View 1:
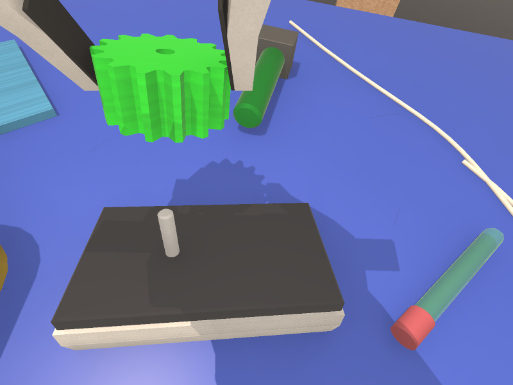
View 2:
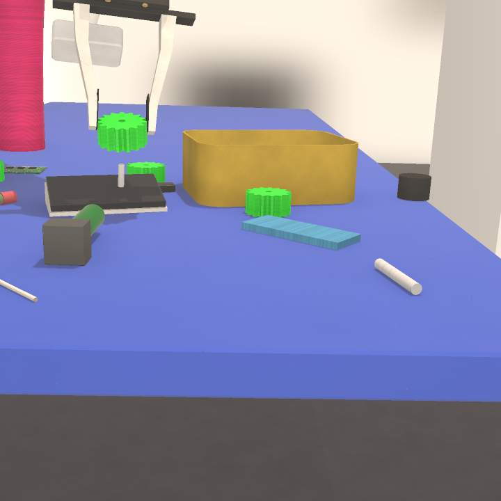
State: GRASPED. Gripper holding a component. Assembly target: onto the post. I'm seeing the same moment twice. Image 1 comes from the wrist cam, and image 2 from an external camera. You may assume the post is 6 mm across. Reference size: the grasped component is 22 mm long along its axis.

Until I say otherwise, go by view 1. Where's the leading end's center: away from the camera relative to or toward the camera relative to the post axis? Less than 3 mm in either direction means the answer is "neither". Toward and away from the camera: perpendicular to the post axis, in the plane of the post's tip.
Away
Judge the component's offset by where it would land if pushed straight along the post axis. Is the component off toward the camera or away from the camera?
away from the camera
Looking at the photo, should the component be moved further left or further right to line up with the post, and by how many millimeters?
Further left, 7.6 mm
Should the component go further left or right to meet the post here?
left
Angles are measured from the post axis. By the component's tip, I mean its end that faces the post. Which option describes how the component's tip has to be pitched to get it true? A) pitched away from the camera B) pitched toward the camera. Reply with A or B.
B
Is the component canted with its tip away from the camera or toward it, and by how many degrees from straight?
Tip away from the camera, 2°
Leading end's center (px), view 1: [169, 112]
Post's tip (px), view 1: [165, 212]
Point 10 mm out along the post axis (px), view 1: [161, 192]
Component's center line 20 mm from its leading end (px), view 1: [165, 56]
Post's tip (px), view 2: [121, 164]
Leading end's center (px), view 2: [122, 142]
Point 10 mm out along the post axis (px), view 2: [121, 154]
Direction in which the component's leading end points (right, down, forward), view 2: [-0.05, 0.85, 0.52]
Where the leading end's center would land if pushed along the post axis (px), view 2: [122, 174]
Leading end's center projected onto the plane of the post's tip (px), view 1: [178, 179]
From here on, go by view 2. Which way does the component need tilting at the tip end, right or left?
Left
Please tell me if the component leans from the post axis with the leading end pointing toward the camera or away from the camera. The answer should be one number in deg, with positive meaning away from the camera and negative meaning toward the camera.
-1
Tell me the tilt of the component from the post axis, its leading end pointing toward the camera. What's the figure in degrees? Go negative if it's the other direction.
+1
